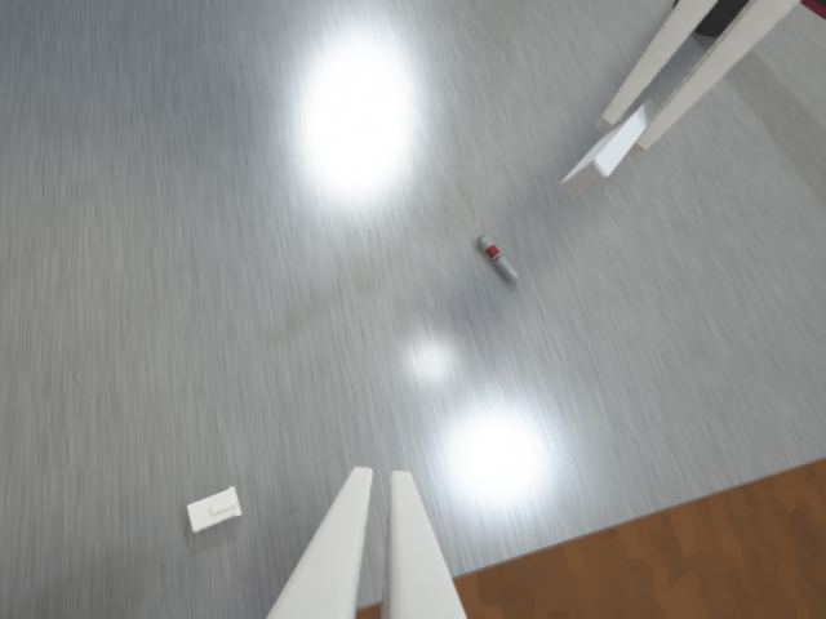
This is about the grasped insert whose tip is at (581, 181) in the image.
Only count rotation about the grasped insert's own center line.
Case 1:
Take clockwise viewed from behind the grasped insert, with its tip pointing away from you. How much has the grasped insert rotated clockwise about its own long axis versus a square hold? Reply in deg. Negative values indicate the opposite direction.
-15
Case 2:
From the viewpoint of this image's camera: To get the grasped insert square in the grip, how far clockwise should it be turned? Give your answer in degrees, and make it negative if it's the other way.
-15
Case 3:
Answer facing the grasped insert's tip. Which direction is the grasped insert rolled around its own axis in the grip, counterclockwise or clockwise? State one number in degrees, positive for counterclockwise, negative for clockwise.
-15
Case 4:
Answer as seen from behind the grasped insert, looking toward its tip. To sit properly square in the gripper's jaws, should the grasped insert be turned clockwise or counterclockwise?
clockwise
